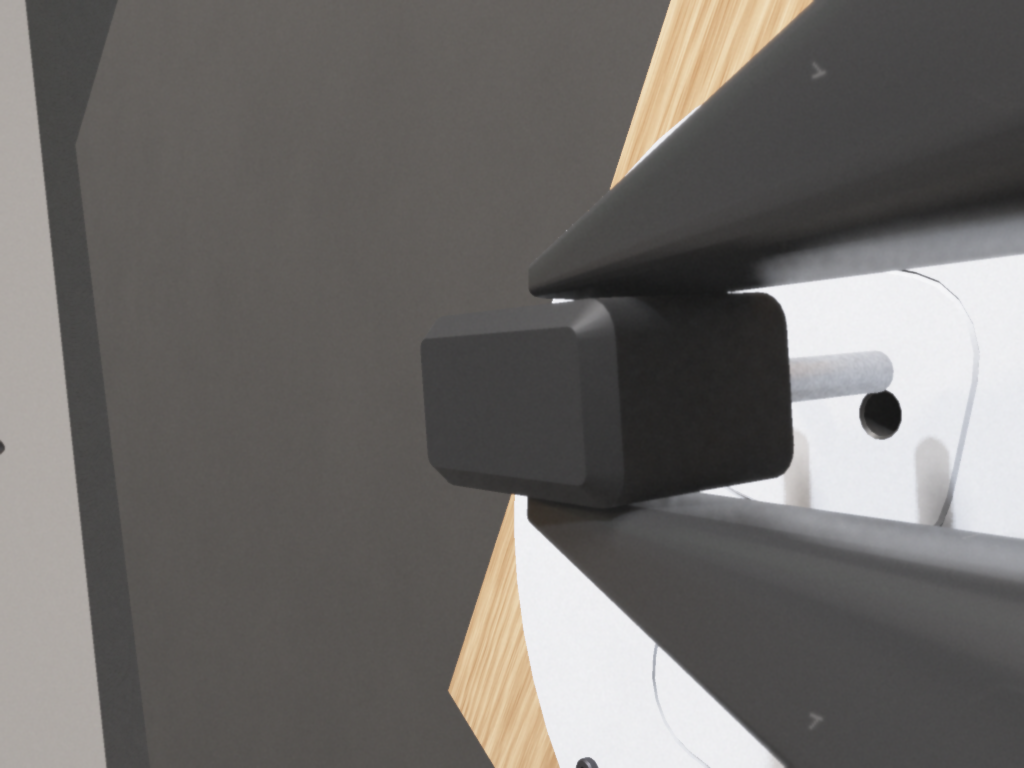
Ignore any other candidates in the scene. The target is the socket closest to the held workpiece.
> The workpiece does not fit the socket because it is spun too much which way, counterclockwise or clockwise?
counterclockwise

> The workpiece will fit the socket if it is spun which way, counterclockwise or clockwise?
clockwise

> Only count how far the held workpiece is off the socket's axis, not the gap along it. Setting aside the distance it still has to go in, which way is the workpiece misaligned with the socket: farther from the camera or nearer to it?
Nearer

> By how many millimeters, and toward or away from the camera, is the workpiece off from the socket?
5.7 mm toward the camera.

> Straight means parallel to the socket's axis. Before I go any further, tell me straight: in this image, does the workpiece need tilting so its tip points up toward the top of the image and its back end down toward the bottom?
No

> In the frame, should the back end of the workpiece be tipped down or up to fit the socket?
up

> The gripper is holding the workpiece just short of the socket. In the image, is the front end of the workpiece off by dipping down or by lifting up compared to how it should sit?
up

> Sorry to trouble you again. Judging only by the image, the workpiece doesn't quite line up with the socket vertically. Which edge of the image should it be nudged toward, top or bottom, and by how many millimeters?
Bottom, 2.5 mm

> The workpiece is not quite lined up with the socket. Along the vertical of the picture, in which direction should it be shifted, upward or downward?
Downward

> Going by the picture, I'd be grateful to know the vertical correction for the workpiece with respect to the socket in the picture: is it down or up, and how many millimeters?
Down, 2.5 mm
